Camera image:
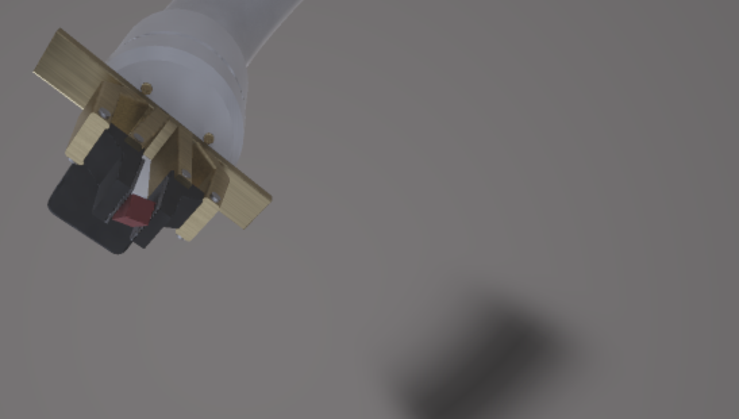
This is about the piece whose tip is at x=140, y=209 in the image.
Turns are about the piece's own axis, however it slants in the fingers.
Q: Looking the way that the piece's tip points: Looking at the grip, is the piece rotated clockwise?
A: yes
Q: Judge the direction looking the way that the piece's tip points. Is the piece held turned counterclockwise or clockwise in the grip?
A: clockwise
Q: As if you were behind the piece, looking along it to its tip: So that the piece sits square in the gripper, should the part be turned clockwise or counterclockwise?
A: counterclockwise
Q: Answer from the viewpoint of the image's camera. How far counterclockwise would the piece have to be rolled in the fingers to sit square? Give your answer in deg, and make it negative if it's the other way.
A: -14
